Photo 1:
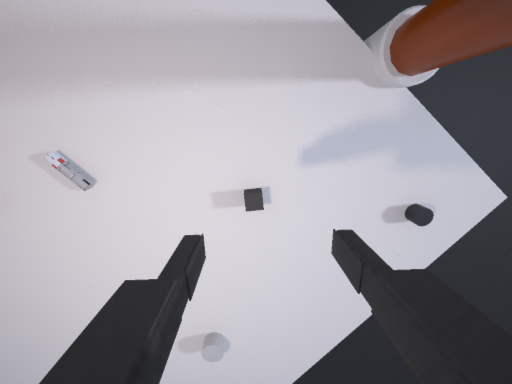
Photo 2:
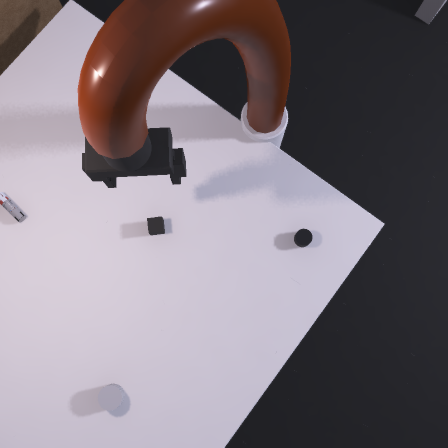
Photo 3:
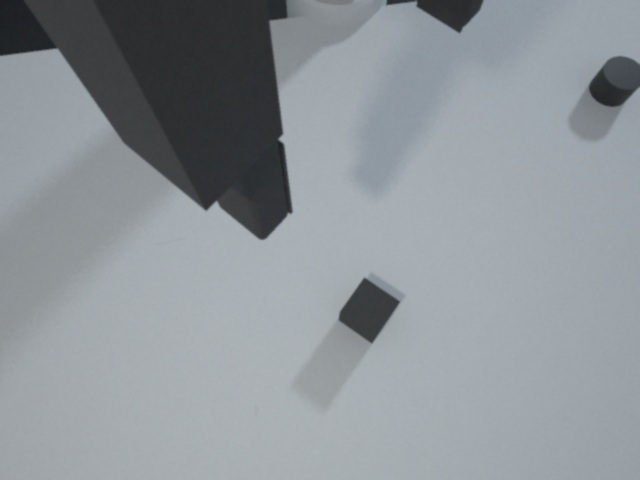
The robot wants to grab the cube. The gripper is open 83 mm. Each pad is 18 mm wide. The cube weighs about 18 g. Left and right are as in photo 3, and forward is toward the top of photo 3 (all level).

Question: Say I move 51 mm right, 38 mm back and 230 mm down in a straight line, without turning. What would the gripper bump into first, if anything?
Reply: The table
